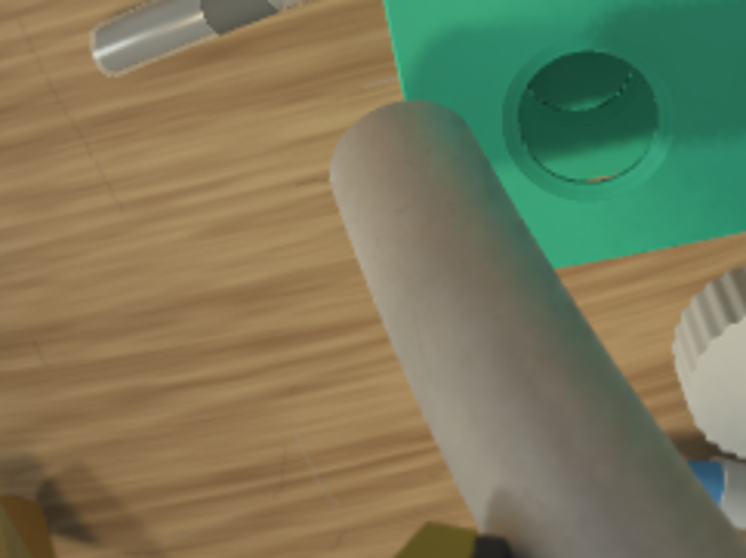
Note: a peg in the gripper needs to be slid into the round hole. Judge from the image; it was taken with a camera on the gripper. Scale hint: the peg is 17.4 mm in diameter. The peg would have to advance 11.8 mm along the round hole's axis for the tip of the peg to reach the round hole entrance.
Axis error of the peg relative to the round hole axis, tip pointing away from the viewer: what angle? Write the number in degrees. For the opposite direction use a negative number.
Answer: -14

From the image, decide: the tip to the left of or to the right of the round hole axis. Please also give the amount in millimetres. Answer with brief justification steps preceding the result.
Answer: Tip at [404, 166], round hole at [589, 122]
Gap along the axis ≈ 11.8 mm
Pushed straight in, it lands at [413, 127]
Its miss has a component of 176.2 px to the left
Scale that way ≈ 8.12 px/mm
Offset = 176.2 / 8.12 = 21.7 mm
Final answer: left, 21.7 mm

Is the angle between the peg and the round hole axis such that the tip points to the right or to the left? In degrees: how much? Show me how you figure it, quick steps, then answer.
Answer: Tip at [404, 166]
30 mm back along its center line: [502, 360]
If it were straight, that would be at [376, 309]
The difference has a component of 119.5 px to the right
At about 11.38 px/mm, that's 119.5 / 11.38 = 10.5 mm
Its back end leans asin(10.5 / 30) = 20° that way, so its tip points to the left
Final answer: left, 20°

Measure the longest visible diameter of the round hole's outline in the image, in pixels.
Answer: 141 px

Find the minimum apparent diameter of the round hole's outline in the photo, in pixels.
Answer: 133 px

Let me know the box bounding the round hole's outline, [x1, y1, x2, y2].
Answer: [518, 53, 659, 187]

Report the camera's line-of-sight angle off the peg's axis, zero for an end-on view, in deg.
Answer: 39°
